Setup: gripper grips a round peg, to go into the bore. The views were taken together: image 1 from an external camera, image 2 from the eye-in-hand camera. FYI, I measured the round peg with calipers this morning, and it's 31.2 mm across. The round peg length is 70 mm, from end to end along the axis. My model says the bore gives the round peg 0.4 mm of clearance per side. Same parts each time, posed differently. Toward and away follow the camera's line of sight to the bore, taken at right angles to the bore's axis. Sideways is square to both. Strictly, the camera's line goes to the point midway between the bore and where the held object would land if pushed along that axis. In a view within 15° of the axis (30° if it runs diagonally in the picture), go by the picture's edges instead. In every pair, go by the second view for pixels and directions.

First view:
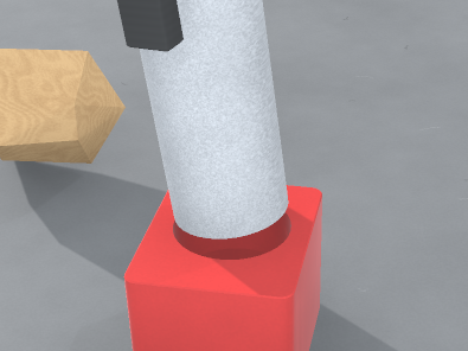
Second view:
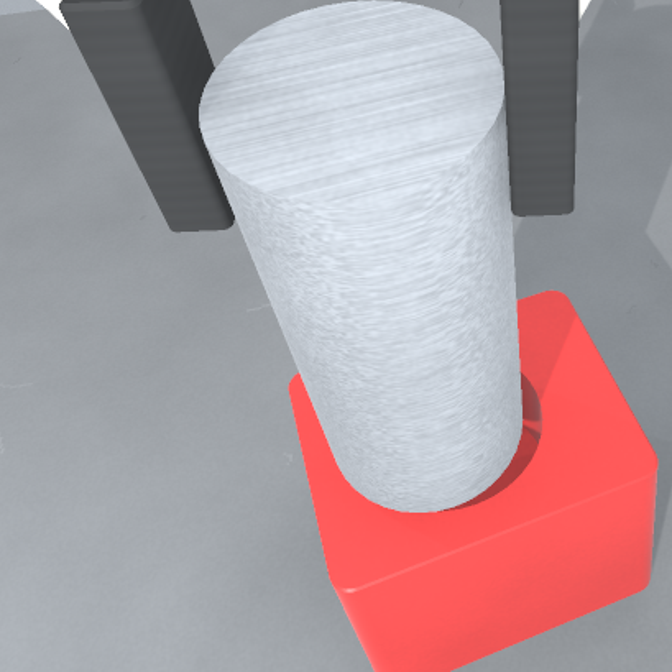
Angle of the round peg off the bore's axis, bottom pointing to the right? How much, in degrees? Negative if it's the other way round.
-0.9
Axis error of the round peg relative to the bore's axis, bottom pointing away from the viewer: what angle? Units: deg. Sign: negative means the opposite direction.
6.4
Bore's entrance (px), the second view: x=447, y=423
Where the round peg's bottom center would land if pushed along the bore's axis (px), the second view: x=430, y=434
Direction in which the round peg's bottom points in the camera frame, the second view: [0.01, 0.65, 0.76]

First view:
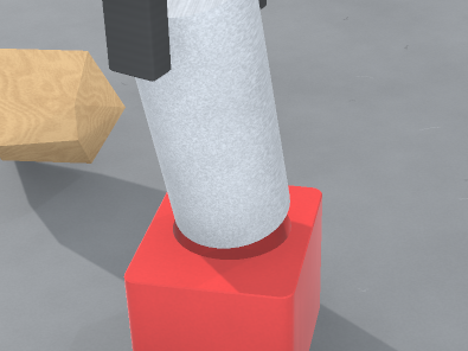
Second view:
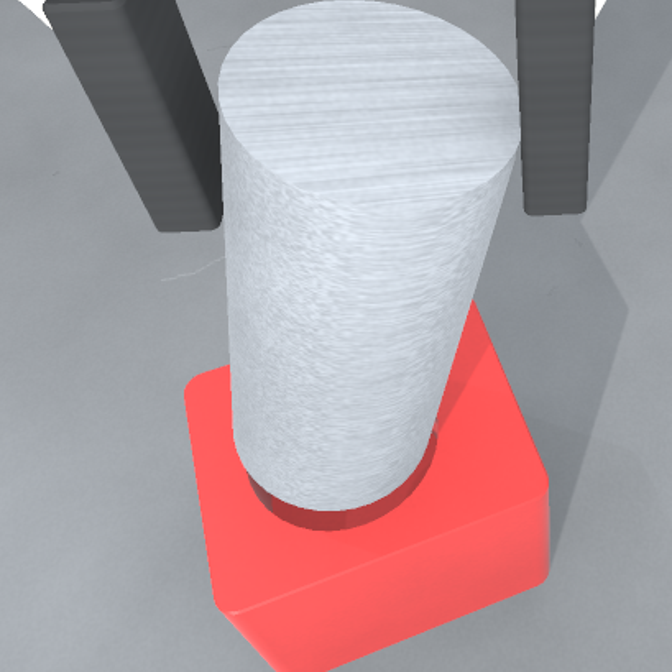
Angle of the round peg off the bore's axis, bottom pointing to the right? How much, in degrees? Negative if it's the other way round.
-13.0
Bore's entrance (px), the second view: x=342, y=437
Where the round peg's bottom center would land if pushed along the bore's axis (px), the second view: x=341, y=436
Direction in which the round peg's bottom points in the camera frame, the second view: [-0.24, 0.64, 0.73]

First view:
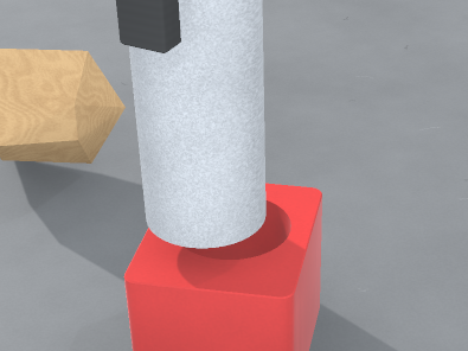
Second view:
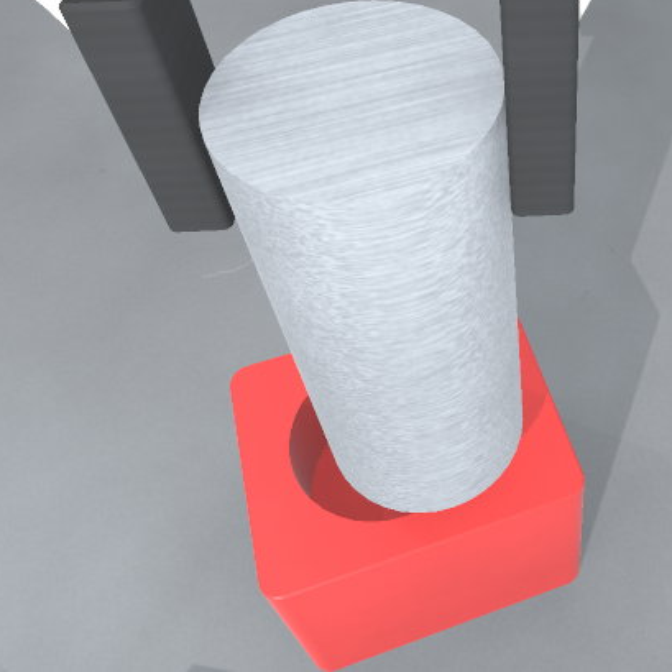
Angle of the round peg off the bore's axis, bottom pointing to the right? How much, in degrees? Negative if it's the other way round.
-0.2
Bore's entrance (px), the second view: x=383, y=431
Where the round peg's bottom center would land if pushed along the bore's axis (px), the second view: x=432, y=442
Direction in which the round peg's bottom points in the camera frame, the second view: [0.01, 0.65, 0.76]

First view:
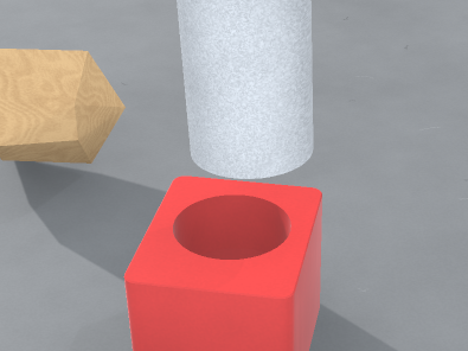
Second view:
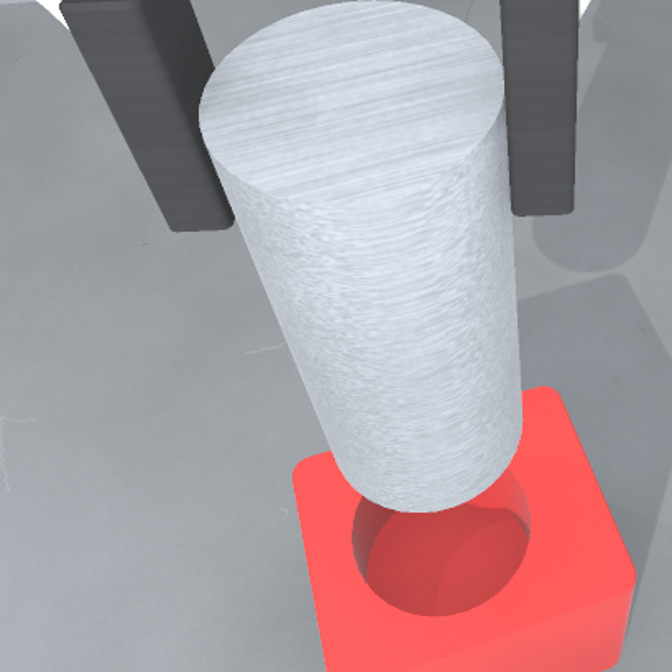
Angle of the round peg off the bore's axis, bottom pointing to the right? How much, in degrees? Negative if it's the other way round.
1.1
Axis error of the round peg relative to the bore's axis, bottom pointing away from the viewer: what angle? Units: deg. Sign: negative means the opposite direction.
1.9
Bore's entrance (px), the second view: x=441, y=524
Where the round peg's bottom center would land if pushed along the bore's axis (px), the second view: x=440, y=491
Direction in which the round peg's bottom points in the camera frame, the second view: [0.01, 0.65, 0.76]

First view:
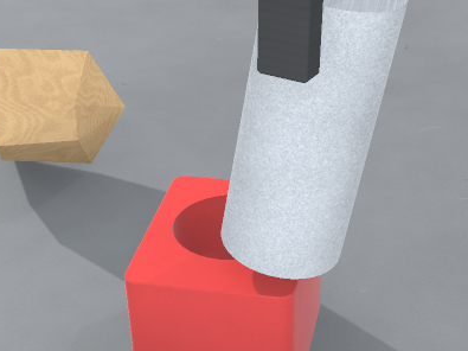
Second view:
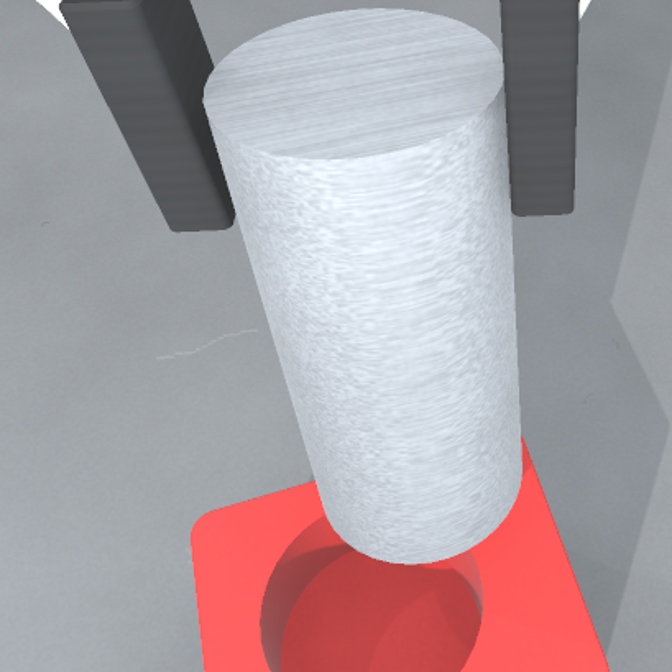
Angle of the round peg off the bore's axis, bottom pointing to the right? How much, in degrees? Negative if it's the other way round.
1.5
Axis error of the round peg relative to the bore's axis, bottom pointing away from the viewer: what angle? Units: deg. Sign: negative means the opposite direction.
-10.5
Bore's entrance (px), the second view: x=373, y=603
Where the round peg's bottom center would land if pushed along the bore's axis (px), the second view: x=423, y=483
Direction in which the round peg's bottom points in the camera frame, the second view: [0.01, 0.77, 0.64]
